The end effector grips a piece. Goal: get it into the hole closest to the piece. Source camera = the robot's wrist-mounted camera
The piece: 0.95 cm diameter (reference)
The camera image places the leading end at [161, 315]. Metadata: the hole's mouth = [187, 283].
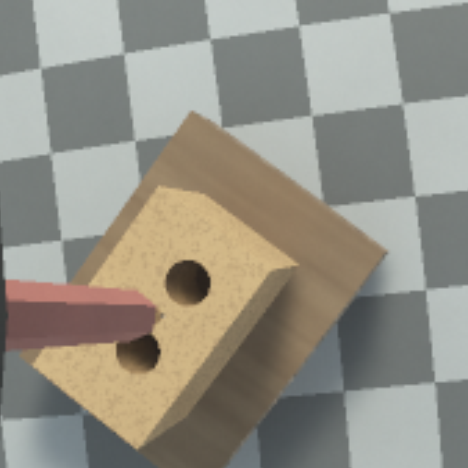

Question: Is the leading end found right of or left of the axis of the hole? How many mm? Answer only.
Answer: right, 3 mm

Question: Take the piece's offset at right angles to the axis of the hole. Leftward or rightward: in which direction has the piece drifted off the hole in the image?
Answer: Rightward

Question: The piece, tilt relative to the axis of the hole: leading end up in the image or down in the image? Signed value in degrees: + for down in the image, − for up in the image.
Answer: 4

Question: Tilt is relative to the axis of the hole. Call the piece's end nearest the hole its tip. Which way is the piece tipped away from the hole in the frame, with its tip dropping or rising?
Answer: dropping

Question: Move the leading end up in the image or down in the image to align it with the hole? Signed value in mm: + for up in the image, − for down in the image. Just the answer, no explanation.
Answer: 5

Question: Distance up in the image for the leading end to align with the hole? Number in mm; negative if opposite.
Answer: 5

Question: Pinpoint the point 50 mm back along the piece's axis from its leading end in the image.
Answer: [90, 315]

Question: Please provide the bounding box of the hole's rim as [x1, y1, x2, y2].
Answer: [165, 259, 210, 306]

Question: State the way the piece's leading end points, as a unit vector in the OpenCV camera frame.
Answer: [0.32, 0.00, 0.95]

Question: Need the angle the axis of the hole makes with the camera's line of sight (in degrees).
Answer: 12 degrees

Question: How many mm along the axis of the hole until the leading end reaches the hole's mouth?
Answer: Unclear from nearly end-on: about 14 to 42 mm. A look from the side would settle it.

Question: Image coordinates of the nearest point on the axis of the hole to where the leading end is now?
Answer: [147, 290]

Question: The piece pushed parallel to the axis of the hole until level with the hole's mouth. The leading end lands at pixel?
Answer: [200, 305]
